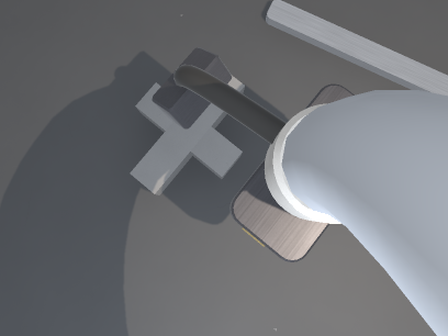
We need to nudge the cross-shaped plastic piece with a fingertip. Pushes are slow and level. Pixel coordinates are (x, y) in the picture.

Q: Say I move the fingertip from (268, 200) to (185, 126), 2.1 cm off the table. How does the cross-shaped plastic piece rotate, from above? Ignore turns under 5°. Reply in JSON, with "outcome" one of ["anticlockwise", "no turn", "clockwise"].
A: {"outcome": "no turn"}
